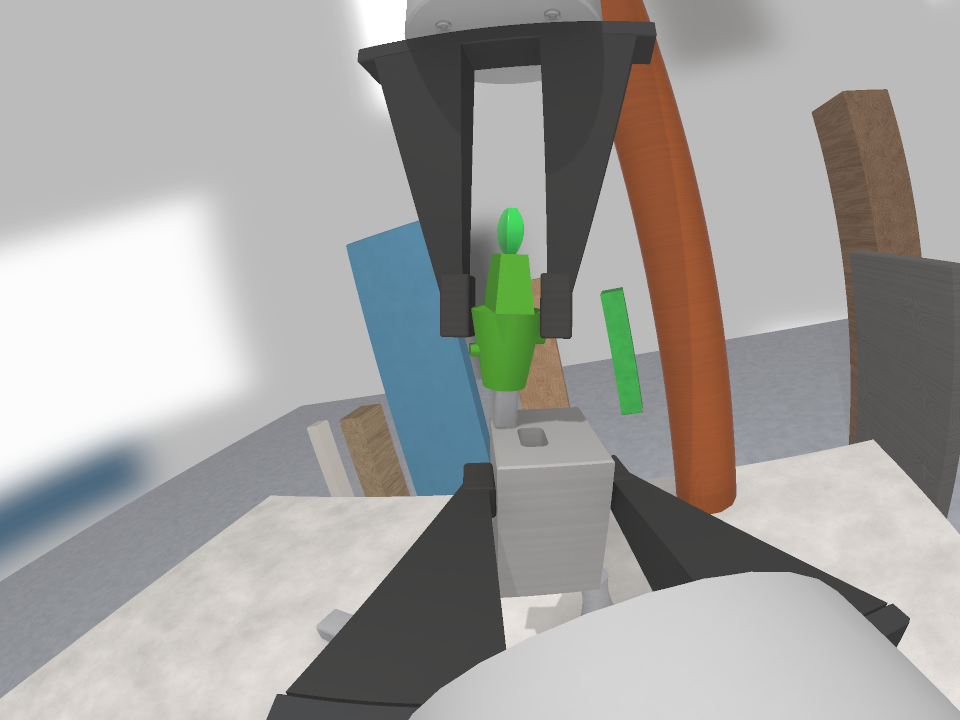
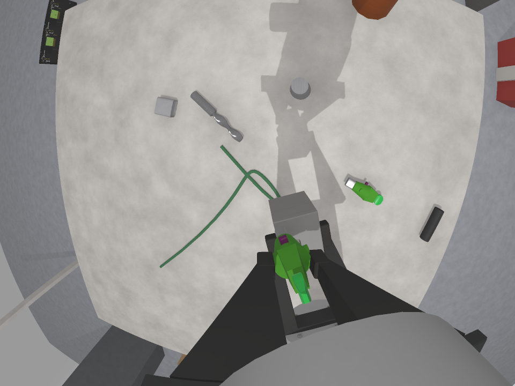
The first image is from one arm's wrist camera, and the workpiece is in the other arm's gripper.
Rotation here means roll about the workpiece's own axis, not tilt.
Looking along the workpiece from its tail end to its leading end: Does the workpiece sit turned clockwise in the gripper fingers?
no
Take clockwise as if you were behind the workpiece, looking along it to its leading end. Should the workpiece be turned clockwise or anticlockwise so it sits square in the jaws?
clockwise
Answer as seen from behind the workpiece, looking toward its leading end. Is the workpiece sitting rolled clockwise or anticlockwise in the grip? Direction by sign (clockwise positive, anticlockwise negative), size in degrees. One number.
-20.3
